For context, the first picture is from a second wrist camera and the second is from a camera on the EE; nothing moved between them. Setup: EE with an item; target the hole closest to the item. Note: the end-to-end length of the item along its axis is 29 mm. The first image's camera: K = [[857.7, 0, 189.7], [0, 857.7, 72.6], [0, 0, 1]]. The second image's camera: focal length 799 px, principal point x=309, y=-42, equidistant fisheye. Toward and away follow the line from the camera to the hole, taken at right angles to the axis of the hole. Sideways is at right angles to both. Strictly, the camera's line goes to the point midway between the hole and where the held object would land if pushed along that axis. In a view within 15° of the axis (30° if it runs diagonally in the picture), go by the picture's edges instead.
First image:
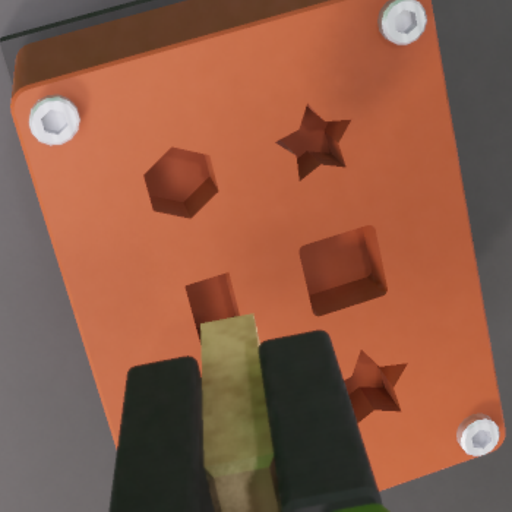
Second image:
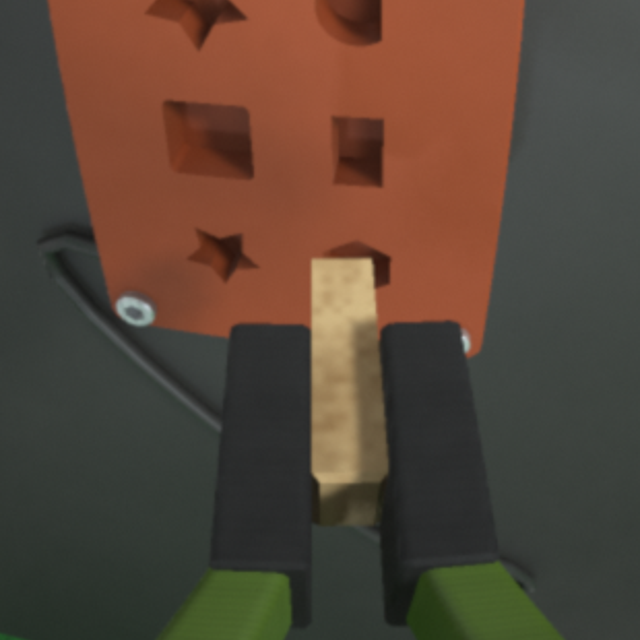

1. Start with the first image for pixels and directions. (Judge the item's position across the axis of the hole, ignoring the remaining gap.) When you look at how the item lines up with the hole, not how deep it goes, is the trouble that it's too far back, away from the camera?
No
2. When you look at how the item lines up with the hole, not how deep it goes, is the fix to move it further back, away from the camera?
Yes
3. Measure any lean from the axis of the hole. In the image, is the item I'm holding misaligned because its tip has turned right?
Yes
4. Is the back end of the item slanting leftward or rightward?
It slants leftward.
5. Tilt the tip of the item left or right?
Left
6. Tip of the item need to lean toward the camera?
Yes
